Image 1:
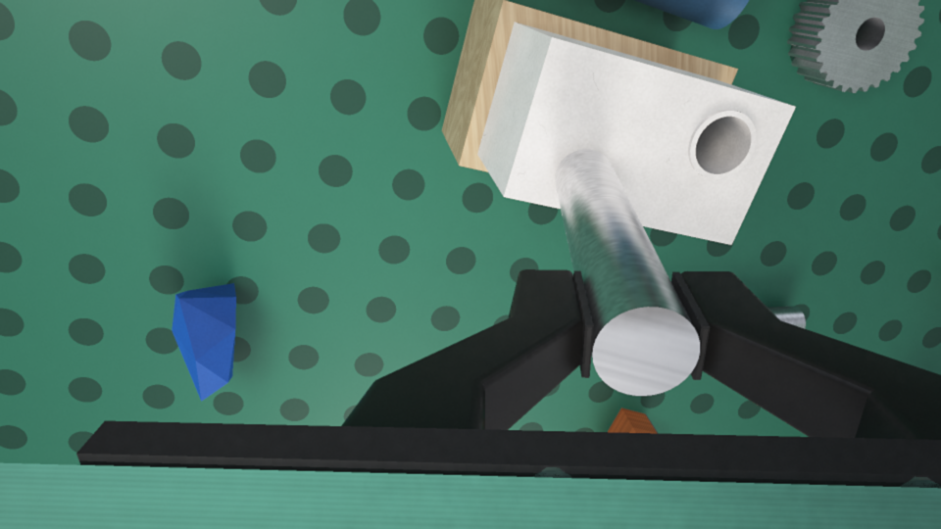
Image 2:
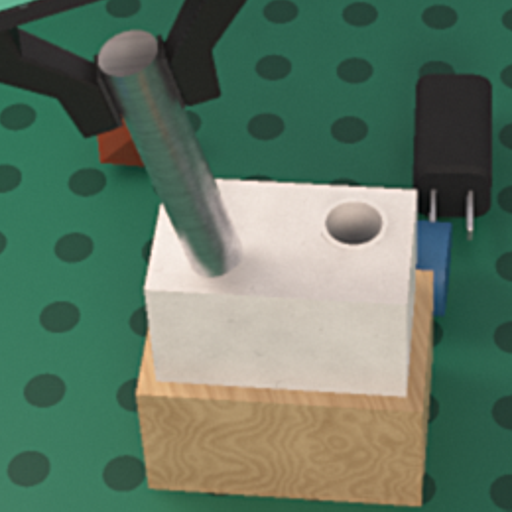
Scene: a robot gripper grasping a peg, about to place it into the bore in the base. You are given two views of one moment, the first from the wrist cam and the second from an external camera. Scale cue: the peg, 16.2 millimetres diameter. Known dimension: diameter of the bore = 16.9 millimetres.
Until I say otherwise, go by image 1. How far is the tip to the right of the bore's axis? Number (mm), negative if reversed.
-41.6
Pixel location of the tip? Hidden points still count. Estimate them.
(584, 178)
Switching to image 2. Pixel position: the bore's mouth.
(353, 223)
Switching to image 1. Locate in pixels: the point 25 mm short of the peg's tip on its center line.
(595, 210)
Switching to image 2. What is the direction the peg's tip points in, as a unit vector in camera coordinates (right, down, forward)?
[0.23, 0.67, 0.70]
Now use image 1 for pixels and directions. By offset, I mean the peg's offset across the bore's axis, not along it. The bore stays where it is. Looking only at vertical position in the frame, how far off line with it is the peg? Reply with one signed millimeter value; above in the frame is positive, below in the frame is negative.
-6.5 mm
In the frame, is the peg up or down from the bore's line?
It's down from the line in the frame.
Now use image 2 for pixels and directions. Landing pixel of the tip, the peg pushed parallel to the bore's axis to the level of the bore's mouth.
(216, 260)
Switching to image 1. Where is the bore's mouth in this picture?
(723, 145)
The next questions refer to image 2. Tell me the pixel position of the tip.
(216, 254)
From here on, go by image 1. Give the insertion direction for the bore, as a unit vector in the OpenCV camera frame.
[-0.16, -0.43, 0.89]
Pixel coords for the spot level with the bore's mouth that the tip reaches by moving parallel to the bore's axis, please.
(581, 175)
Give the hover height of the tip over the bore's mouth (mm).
2.7 mm
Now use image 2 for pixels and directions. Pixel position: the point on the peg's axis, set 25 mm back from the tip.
(192, 200)
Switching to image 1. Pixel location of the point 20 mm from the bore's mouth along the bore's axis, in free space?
(763, 166)
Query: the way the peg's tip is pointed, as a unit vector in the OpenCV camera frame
[0.05, -0.43, 0.90]
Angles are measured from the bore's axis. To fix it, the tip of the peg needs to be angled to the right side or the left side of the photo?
It needs to be angled to the left side.
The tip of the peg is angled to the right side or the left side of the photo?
It is angled to the right side.
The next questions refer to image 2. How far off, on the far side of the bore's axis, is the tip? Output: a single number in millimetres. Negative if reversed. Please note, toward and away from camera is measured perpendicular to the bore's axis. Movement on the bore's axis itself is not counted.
-11.5
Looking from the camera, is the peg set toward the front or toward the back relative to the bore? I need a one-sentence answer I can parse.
It is set toward the front.
